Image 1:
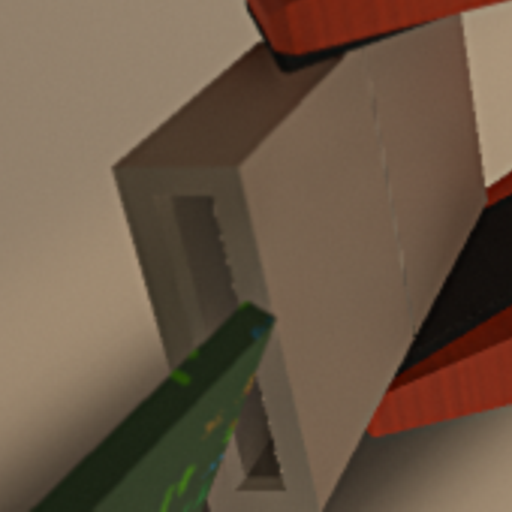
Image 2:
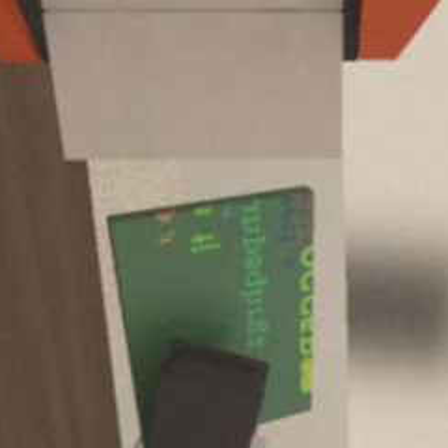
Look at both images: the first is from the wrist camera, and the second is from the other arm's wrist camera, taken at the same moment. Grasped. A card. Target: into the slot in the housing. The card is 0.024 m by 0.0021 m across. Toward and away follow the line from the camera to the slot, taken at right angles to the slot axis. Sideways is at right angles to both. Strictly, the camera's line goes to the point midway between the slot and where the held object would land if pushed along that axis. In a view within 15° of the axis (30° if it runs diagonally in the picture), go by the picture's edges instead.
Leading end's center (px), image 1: x=216, y=432
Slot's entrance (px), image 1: x=223, y=352
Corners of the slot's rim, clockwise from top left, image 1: x=163, y=202, x=205, y=202, x=277, y=486, x=240, y=486
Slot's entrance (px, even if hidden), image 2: x=208, y=154
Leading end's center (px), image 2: x=214, y=201
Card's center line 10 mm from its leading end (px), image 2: x=220, y=283
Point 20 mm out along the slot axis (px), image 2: x=220, y=324
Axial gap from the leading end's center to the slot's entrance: 4.7 mm
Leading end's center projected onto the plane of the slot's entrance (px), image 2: x=212, y=157
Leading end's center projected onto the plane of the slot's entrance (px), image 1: x=266, y=361

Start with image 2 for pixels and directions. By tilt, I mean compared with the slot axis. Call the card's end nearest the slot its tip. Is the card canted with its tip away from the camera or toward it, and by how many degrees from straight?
Tip toward the camera, 11°

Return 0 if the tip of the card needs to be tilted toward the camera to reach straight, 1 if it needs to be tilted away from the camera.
1

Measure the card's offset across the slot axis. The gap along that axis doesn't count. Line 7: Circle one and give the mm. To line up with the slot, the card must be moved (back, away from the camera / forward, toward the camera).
Back, away from the camera, 2.8 mm

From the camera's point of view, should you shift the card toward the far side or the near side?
The far side

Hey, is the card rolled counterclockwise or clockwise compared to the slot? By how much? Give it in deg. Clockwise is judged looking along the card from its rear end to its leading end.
27° clockwise

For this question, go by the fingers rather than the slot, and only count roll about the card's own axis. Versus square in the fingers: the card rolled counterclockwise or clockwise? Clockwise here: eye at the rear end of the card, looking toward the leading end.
Clockwise

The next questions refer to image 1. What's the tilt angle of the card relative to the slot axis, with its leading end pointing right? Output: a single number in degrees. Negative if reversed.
9

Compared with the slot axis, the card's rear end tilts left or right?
Left
